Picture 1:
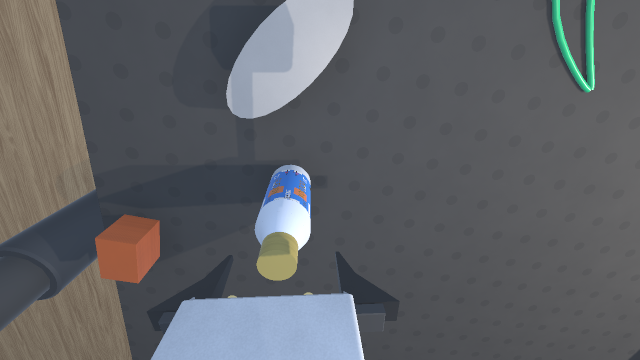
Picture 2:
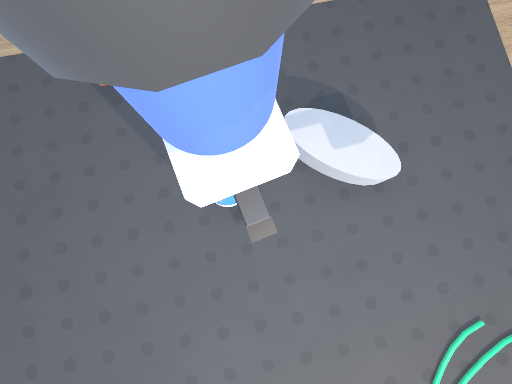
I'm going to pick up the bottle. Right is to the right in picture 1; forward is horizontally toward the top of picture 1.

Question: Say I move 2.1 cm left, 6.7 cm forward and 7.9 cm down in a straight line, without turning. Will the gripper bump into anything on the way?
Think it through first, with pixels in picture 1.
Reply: Path of the gripper's tip: [284, 255] to [262, 127]
Height above the table: 13.9 cm to 6.1 cm
Nothing is in the way.
Answer: No
